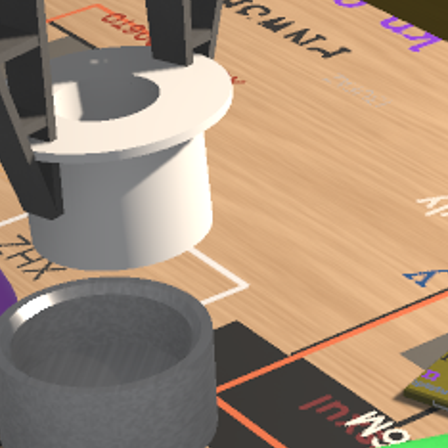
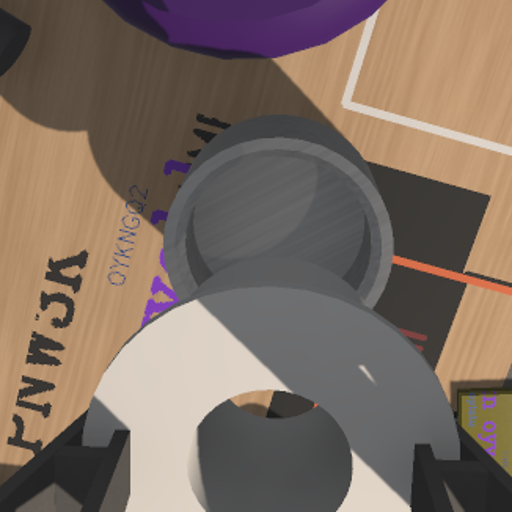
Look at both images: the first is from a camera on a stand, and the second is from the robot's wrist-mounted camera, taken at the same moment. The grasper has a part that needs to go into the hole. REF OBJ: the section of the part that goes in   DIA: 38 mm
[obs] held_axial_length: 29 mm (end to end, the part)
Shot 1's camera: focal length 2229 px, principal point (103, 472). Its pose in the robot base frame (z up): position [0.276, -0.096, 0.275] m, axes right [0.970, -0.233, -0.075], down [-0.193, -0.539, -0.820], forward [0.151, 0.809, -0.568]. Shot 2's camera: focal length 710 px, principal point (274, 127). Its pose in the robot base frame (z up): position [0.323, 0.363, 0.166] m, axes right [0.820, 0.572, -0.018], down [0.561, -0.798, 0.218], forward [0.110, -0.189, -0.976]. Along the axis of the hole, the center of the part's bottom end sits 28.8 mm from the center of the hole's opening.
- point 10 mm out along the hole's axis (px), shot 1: (97, 293)
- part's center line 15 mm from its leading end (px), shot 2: (273, 407)
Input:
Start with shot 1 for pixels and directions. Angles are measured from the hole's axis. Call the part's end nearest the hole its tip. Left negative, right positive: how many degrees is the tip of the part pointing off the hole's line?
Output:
3°
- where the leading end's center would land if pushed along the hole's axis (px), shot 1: (131, 344)
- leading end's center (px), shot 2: (276, 360)
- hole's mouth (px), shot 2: (277, 249)
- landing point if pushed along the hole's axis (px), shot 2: (278, 288)
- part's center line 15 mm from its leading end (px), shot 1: (113, 161)
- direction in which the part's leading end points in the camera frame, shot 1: [0.12, 0.83, 0.55]
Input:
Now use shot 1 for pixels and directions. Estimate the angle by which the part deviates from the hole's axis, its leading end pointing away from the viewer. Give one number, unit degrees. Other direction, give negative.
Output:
-1
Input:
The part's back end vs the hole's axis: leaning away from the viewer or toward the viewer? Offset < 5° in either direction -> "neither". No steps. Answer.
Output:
neither
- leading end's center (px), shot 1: (121, 226)
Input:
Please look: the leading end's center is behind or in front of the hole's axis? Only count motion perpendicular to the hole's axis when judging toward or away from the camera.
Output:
in front
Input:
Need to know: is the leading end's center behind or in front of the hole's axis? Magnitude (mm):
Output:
in front, 6 mm
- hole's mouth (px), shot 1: (100, 332)
